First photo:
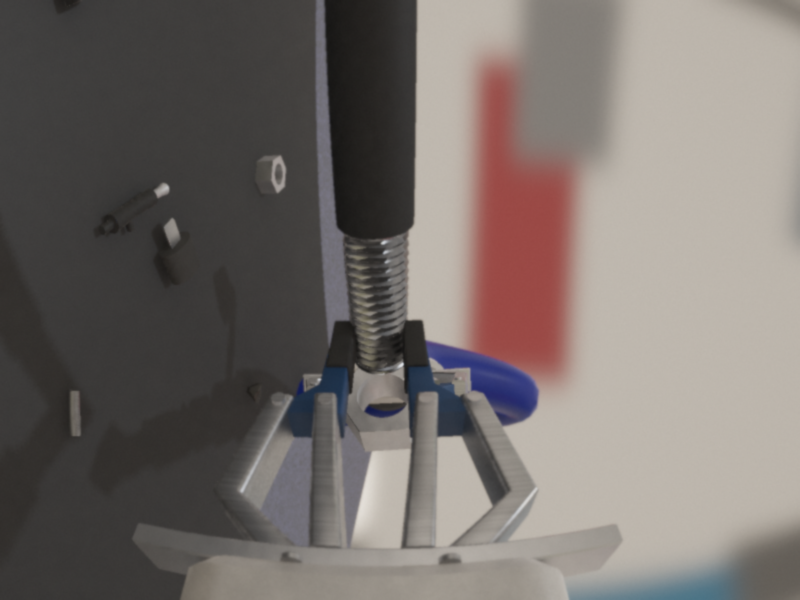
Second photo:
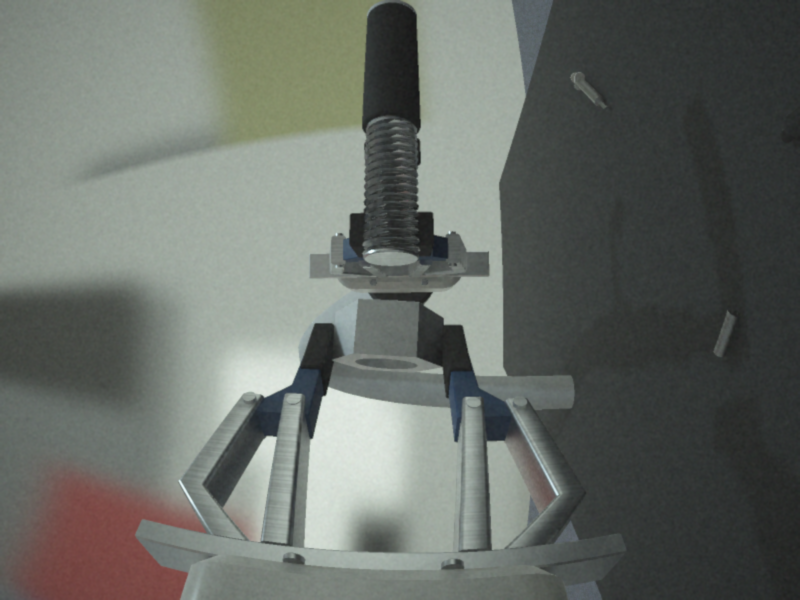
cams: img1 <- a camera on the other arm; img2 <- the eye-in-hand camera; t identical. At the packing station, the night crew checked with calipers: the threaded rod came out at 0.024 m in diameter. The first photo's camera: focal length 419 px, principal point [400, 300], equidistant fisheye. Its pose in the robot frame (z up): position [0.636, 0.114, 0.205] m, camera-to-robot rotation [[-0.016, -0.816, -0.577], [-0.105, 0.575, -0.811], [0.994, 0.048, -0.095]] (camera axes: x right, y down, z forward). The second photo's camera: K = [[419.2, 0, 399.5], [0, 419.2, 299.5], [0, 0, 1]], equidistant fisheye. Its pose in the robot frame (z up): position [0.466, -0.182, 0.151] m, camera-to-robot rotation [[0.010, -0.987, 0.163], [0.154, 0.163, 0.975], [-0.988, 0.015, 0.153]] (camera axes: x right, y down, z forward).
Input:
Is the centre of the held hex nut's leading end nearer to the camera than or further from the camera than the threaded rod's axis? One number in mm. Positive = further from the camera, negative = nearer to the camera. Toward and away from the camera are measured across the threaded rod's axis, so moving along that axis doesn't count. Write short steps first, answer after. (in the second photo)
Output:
The second photo: leading end at [389, 314], threaded rod at [391, 259]
The first photo: leading end at [383, 394], threaded rod at [380, 357]
Let g be the gap along the axis, d the offset away from the second photo's camera, and s the offset to the right in the second photo
s ≈ -0.7 mm
In the second photo it looks 22.4 mm out along the axis: 0.97 g + 0.26 d = 22.4
In the first photo it looks 17.8 mm out along the axis: 0.73 g + 0.68 d + 0.01 s = 17.8
Solving: g = 22.6 mm, d = 2.0 mm
Final answer: 2.0
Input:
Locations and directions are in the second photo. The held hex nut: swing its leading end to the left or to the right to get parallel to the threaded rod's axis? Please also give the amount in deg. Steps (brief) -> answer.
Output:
Leading end at [389, 314]
20 mm back along its center line: [386, 363]
If it were straight, that would be at [389, 363]
The difference has a component of 3.5 px to the left
At about 2.51 px/mm, that's 3.5 / 2.51 = 1.4 mm
Its tail end leans asin(1.4 / 20) = 4° that way, so its leading end points to the right
Final answer: Left, 4°
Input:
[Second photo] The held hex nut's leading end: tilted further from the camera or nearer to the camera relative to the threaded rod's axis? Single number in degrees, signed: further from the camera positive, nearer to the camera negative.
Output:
8
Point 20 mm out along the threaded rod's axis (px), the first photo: [381, 388]
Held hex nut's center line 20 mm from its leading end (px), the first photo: [386, 416]
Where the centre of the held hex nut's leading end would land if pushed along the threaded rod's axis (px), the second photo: [389, 260]
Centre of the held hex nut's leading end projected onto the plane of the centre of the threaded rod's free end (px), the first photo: [381, 360]
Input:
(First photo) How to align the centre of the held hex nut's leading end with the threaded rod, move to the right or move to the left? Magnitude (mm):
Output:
Left, 0.7 mm
